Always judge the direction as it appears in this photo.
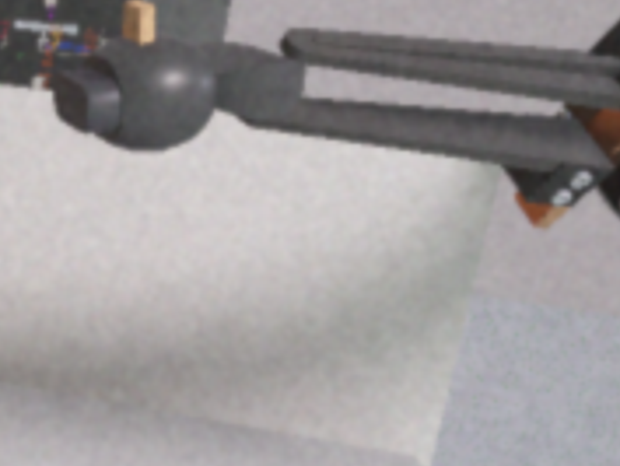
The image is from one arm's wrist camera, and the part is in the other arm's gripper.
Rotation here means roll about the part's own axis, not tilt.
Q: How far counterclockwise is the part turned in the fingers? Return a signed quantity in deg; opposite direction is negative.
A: 29.8

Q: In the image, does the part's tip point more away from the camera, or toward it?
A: toward

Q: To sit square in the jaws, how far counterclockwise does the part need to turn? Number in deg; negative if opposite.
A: -29.8
